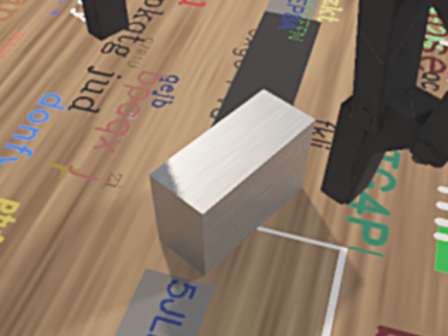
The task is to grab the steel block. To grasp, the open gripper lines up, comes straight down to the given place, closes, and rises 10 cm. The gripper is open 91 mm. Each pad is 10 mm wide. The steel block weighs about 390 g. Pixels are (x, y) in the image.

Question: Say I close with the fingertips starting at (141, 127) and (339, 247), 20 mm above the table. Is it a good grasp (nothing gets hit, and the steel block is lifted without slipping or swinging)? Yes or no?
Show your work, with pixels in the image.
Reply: Way in: clear.
The fingers overlap it by 17 mm from their tips.
Width at the pads: 23 mm
Once gripped, the pads press on it head-on.
Weight: about 390 g
Center of mass: (234, 181), 2 mm horizontally from the middle of where it's gripped
The pads can hold that.
Answer: Yes
